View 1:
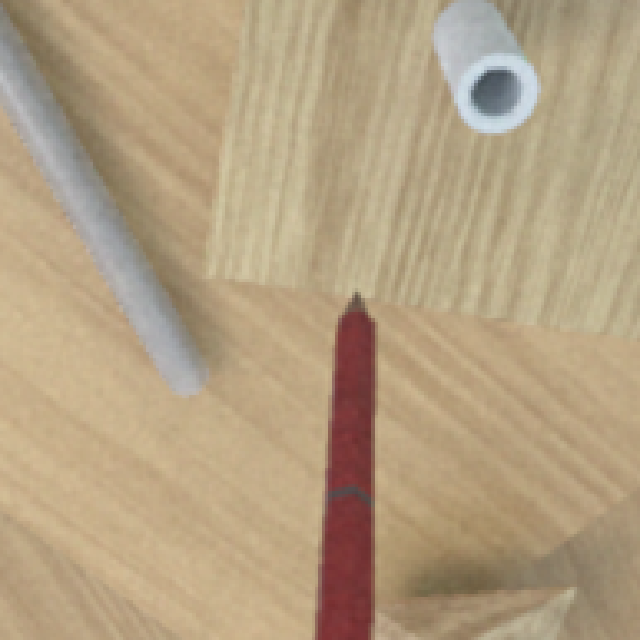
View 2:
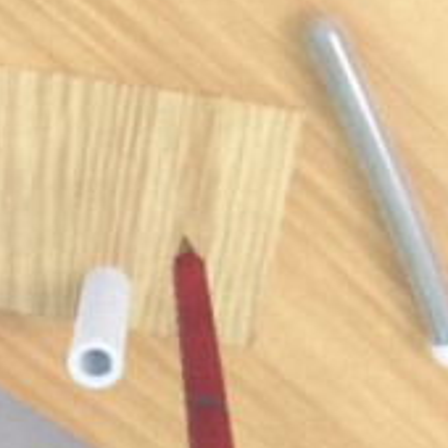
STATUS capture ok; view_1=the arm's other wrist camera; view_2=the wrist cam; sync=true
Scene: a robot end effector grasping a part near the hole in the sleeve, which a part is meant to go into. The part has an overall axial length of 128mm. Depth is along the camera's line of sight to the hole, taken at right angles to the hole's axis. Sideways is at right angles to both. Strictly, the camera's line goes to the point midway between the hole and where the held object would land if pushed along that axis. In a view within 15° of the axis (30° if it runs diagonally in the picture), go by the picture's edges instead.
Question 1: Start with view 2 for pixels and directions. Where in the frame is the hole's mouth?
[95, 364]
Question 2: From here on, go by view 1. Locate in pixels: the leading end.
[356, 292]
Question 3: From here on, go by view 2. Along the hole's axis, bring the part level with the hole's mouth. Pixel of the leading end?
[184, 233]
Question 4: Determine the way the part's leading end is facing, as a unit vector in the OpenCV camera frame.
[0.05, -0.55, 0.84]
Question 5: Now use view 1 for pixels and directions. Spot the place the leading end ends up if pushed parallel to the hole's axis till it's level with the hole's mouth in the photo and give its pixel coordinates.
[356, 288]
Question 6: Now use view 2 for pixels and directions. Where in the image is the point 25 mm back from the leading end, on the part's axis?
[191, 287]
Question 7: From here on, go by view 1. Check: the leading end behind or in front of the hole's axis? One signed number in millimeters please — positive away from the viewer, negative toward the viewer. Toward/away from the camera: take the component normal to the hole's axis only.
+27.4
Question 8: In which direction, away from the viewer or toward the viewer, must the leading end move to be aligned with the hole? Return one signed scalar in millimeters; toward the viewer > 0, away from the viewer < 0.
+27.4
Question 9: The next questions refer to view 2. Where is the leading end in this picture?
[184, 236]
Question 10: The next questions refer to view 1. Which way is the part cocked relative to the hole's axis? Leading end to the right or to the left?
Right
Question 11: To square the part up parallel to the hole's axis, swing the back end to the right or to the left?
Right
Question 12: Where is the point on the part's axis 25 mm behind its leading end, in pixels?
[354, 355]
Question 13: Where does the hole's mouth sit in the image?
[497, 94]
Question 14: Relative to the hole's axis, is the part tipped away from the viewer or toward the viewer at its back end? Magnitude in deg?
1° toward
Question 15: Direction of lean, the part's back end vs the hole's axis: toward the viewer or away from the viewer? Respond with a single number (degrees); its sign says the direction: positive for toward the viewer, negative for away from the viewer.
+1
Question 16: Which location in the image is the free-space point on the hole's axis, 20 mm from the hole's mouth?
[515, 132]
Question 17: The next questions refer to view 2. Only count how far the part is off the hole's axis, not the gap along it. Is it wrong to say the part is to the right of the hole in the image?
No
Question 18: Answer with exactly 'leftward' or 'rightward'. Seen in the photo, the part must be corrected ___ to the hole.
leftward
